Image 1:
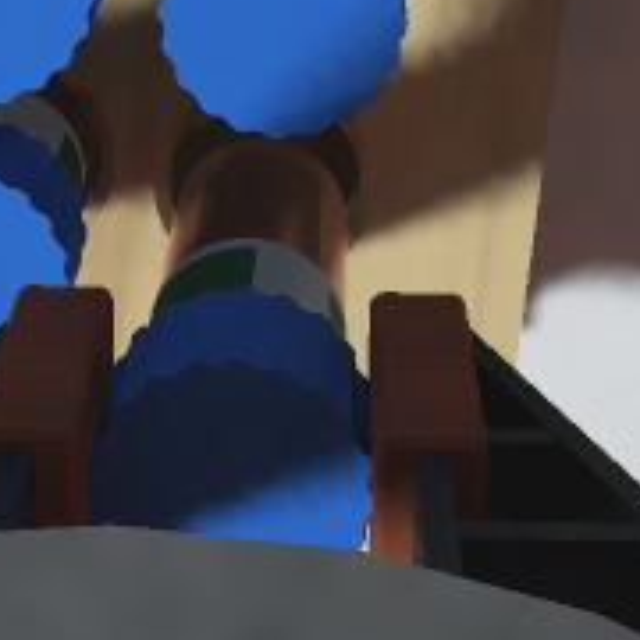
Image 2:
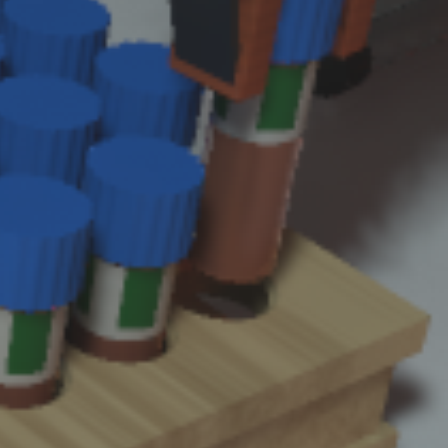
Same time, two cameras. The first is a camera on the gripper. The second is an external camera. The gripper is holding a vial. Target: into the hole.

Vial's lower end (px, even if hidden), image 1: (261, 215)
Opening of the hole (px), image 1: (263, 186)
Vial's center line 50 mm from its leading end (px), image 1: (230, 484)
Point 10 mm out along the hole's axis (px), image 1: (260, 225)
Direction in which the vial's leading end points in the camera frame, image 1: [0.01, -0.21, 0.98]
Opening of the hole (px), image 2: (219, 287)
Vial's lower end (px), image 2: (229, 262)
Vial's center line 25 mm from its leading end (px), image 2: (256, 121)
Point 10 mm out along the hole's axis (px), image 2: (230, 233)
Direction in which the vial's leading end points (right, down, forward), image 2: [-0.06, 0.75, 0.66]
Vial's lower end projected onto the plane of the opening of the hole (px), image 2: (223, 290)
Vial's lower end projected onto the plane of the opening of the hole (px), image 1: (263, 195)
